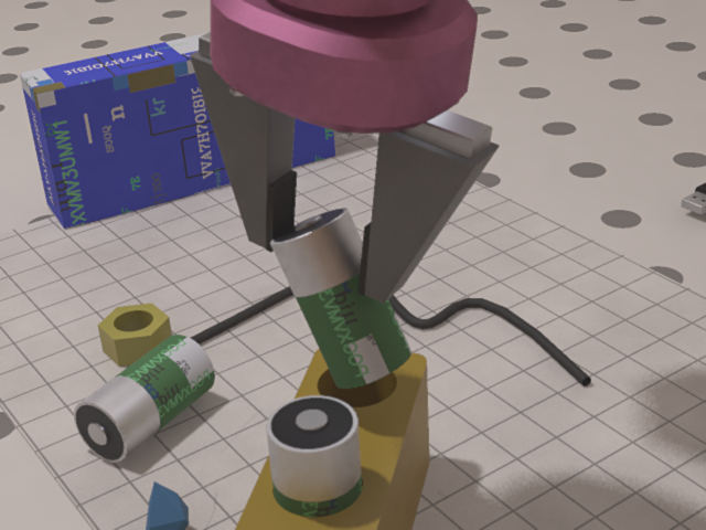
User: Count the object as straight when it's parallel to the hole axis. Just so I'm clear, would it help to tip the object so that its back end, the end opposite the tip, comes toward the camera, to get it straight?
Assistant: Yes
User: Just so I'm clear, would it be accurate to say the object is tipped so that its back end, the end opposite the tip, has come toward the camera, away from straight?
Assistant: No
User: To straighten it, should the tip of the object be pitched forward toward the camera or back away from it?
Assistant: The tip should be pitched back away from the camera.
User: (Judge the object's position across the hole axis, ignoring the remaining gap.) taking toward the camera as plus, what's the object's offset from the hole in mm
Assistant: +13.5 mm
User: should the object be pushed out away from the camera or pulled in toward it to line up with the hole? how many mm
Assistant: pushed out away from the camera, 13.5 mm
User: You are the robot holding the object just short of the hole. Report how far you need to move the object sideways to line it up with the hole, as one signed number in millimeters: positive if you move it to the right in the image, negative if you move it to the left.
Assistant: -5.8 mm
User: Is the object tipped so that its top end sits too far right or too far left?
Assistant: left
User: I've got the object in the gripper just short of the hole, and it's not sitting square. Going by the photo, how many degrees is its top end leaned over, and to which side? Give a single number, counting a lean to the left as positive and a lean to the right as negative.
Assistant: 20°
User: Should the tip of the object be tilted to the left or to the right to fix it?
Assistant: The tip should be tilted to the left.
